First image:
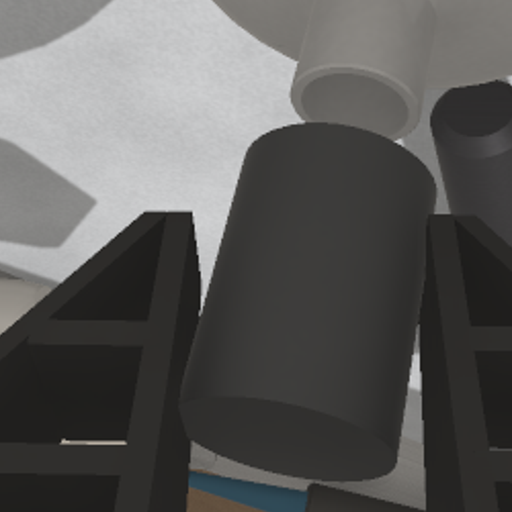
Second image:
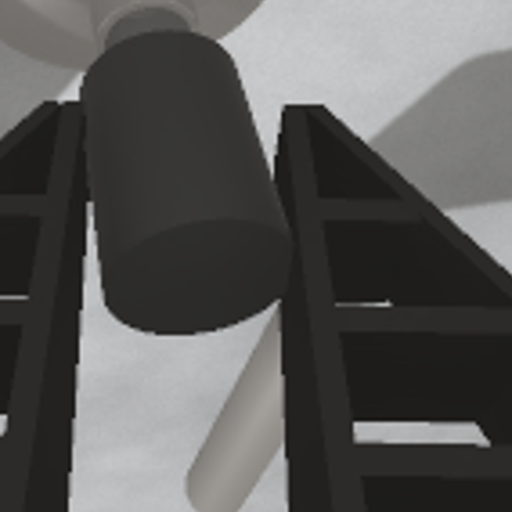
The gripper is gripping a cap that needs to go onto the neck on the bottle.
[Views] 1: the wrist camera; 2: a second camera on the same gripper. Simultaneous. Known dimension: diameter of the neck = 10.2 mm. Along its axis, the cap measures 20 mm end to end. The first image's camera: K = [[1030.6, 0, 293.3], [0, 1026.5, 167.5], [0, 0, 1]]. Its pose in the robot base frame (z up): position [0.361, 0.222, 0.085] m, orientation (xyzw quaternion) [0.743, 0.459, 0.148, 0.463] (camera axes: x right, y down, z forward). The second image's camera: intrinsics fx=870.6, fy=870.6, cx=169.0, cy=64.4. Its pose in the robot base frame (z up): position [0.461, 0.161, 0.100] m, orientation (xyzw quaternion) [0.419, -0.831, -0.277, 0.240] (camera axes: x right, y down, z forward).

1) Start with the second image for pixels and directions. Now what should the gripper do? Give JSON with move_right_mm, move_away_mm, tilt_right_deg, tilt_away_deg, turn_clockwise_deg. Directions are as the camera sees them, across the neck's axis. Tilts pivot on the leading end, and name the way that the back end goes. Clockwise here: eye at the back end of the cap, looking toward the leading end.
{"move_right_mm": 0.1, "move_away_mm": 0.0, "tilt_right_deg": 0, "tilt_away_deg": 0, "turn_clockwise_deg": 0}
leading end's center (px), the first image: [339, 178]
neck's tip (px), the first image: [354, 107]
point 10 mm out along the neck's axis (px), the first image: [330, 218]
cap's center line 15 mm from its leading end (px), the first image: [299, 368]
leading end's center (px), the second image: [159, 89]
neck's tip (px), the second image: [148, 42]
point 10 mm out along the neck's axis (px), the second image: [166, 117]
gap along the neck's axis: 6.5 mm
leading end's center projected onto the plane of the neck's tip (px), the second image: [148, 42]
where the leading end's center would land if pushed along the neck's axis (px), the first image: [355, 108]
